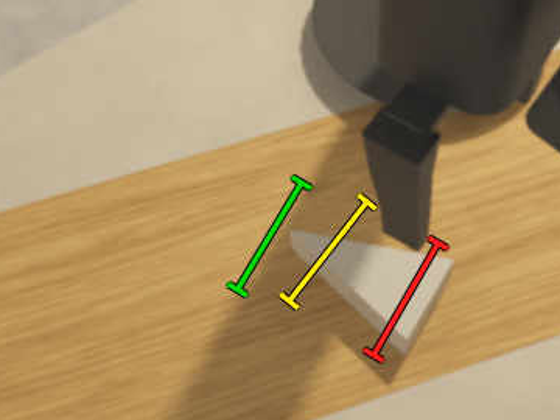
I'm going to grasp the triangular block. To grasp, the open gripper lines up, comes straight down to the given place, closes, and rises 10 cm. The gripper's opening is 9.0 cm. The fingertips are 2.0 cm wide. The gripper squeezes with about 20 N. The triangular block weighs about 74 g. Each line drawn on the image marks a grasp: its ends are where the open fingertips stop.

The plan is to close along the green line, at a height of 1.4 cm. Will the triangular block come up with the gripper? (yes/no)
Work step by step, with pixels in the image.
Open fingertips: (237, 289) and (301, 182)
Way in: clear.
Between the pads: nothing. They close 0.4 cm to the side of it.
Answer: no
